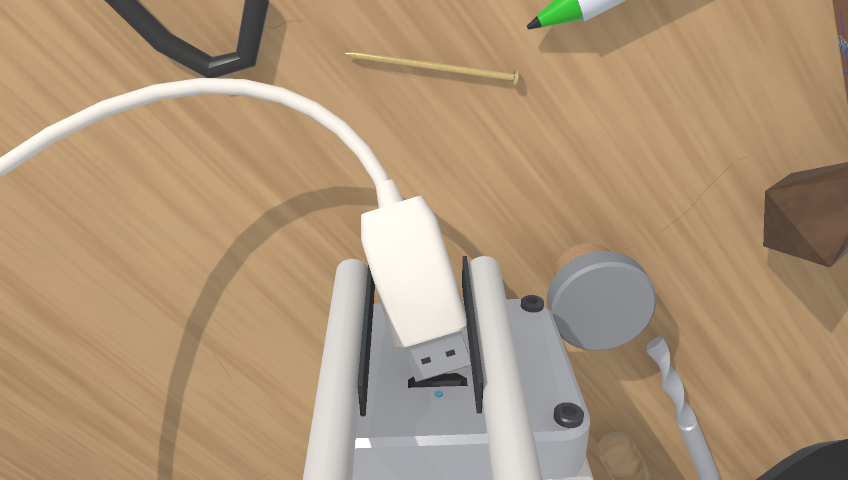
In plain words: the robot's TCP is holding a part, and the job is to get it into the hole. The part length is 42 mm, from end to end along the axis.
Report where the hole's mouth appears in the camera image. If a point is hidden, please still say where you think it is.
(437, 380)
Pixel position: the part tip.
(443, 372)
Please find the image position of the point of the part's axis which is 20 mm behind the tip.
(419, 293)
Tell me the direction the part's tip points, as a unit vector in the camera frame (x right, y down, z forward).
[0.30, 0.95, -0.02]
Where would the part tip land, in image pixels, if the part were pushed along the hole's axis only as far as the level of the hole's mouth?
(443, 380)
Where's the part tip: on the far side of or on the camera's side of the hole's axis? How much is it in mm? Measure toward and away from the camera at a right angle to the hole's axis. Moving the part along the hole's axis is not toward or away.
far side, 0.1 mm
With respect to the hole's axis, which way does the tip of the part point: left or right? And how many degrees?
right, 17.1°
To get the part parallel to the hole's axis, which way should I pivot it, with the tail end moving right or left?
right
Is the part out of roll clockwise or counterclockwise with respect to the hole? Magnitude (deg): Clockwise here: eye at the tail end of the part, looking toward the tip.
clockwise, 0.7°
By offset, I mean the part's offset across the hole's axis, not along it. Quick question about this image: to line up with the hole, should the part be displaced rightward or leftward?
It should be displaced leftward.
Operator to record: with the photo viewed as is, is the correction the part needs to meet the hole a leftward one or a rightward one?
Leftward
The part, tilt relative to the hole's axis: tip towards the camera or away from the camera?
towards
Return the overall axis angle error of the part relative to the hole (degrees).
33.0°
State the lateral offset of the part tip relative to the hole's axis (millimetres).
1.6 mm
